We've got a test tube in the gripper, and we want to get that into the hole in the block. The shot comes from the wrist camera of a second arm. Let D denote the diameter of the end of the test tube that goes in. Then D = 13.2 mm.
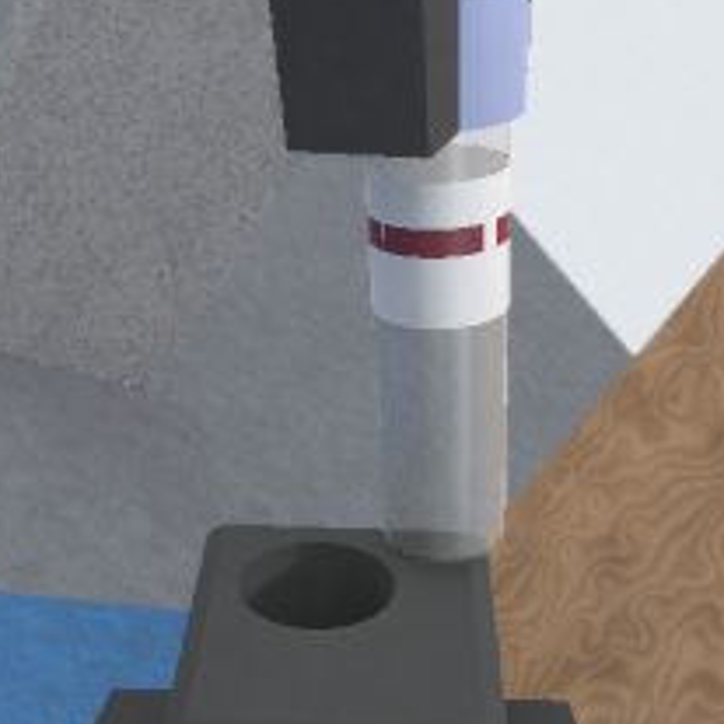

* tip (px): (444,535)
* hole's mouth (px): (316,583)
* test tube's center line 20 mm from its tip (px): (441,362)
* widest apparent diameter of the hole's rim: 159 px
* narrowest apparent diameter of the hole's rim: 87 px
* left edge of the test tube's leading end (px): (390,537)
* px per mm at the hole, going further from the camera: 5.3
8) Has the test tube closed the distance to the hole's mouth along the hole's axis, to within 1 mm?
yes
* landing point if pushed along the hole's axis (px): (443,541)
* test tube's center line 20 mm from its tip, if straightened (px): (456,363)
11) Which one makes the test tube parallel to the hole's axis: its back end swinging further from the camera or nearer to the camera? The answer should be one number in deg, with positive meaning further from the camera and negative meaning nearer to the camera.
-1
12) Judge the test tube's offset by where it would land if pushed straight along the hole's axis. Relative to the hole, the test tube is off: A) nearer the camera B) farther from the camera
B
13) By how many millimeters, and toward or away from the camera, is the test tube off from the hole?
9.4 mm away from the camera.
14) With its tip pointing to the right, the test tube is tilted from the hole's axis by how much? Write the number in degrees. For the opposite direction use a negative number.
4
